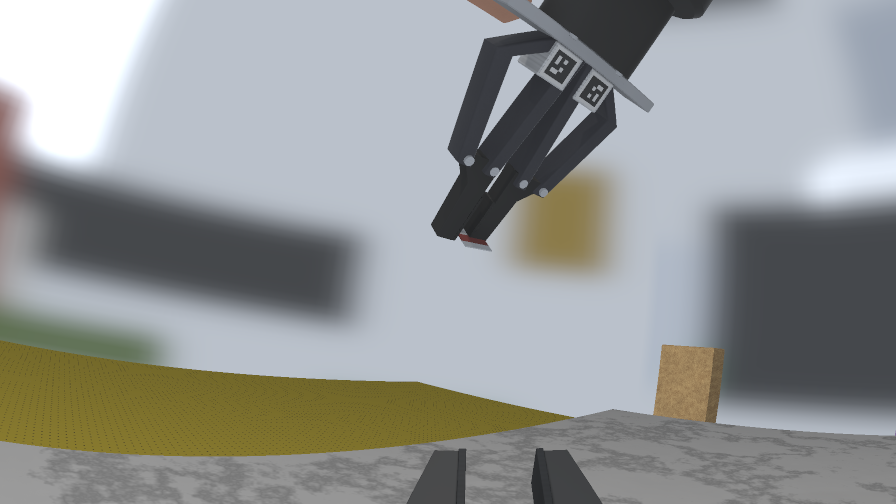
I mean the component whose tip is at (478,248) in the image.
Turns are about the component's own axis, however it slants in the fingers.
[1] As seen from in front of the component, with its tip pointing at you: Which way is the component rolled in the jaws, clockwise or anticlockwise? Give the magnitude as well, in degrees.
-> anticlockwise, 4 deg
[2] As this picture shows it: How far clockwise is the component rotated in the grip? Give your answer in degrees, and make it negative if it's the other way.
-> -4
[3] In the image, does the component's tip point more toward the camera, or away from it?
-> toward
